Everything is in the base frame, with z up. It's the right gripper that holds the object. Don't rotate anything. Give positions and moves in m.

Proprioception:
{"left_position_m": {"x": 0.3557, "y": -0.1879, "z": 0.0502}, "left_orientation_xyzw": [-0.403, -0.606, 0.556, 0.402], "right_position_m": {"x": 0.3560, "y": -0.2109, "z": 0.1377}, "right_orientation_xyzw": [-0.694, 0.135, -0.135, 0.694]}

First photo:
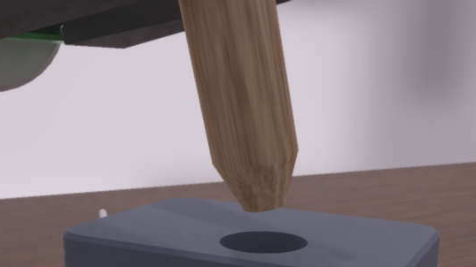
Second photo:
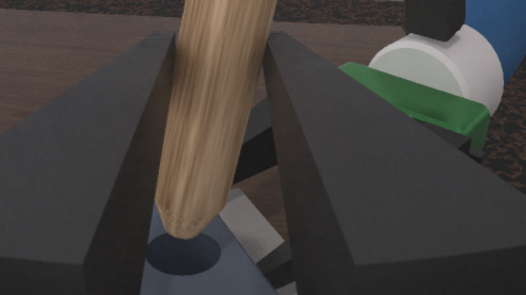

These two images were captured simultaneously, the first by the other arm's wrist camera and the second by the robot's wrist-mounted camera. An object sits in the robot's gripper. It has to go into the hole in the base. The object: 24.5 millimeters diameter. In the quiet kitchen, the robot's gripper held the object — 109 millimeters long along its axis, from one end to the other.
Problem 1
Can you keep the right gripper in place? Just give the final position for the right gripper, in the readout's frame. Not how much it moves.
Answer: {"x": 0.3560, "y": -0.2109, "z": 0.1377}
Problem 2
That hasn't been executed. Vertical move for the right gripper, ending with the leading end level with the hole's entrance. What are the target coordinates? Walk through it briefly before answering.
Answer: Now at {"x": 0.3560, "y": -0.2109, "z": 0.1377}
Move by {"x": 0.0000, "y": 0.0000, "z": -0.0108}
x: 0.3560 + 0.0000 = 0.3560
y: -0.2109 + 0.0000 = -0.2109
z: 0.1377 - 0.0108 = 0.1269
Answer: {"x": 0.3560, "y": -0.2109, "z": 0.1269}
